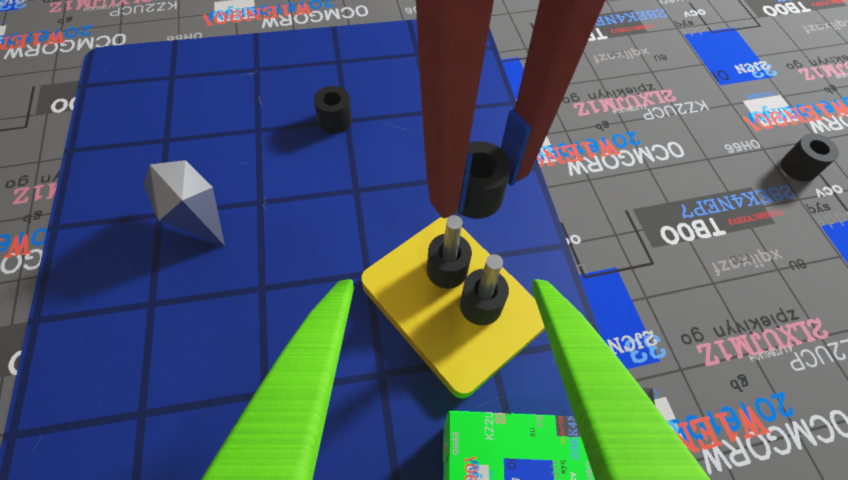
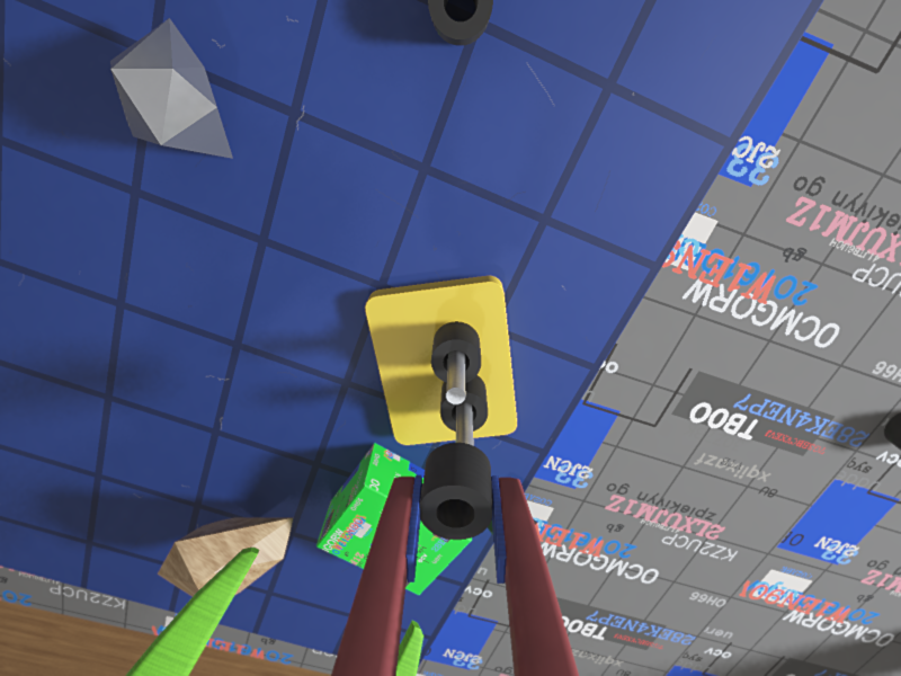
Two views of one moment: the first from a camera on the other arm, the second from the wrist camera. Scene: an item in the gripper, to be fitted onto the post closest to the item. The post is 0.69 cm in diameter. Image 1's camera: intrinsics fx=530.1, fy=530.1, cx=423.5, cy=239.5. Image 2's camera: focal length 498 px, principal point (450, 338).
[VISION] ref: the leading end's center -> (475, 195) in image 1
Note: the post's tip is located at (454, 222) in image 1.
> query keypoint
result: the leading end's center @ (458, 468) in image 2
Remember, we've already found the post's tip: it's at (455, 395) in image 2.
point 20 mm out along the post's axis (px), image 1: (458, 194)
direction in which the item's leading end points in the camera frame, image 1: [-0.01, 0.48, 0.88]
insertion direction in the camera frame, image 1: [-0.03, 0.51, 0.86]
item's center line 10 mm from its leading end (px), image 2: (456, 491)
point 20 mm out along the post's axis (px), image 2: (455, 428)
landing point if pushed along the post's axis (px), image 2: (458, 415)
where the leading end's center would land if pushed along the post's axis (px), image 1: (467, 235)

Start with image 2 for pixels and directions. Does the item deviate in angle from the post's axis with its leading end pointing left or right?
right

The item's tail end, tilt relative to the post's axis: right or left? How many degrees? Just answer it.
left, 2 deg

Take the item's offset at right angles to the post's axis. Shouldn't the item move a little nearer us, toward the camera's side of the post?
Yes

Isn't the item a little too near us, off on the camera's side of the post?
No

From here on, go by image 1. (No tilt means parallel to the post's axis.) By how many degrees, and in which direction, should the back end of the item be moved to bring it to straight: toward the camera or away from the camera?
2°, away from the camera

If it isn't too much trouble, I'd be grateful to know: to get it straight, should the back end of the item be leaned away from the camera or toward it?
Away
